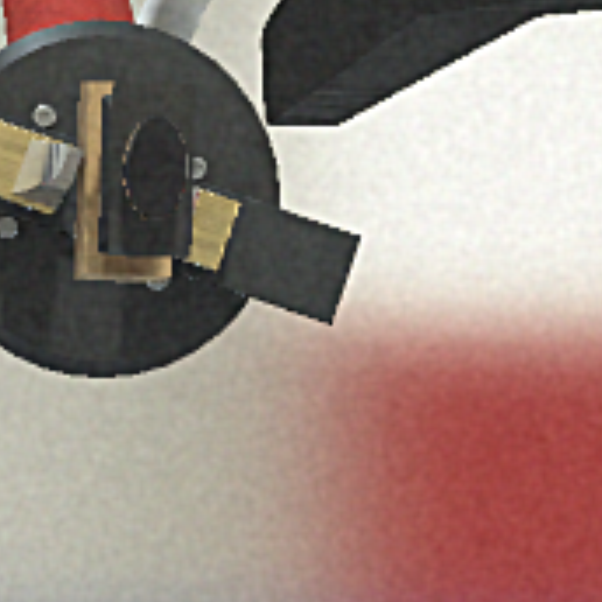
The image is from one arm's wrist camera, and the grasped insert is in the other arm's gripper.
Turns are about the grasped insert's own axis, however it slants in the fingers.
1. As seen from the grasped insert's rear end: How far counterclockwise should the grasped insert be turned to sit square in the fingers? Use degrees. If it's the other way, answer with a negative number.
17
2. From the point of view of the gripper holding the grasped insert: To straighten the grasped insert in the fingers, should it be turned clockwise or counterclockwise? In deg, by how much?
17° counterclockwise
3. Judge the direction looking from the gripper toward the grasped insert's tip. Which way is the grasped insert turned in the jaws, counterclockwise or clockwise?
Clockwise
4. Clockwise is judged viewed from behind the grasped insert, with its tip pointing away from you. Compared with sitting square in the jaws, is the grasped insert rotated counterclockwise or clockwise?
Clockwise
